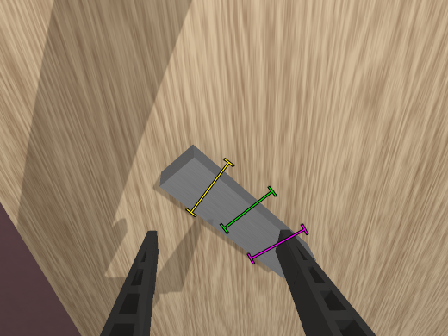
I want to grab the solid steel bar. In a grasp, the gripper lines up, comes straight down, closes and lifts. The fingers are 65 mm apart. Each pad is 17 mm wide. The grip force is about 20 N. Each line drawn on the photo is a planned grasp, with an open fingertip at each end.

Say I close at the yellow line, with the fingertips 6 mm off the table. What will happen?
It swings in the fingers, since they grip too far from its center of mass.
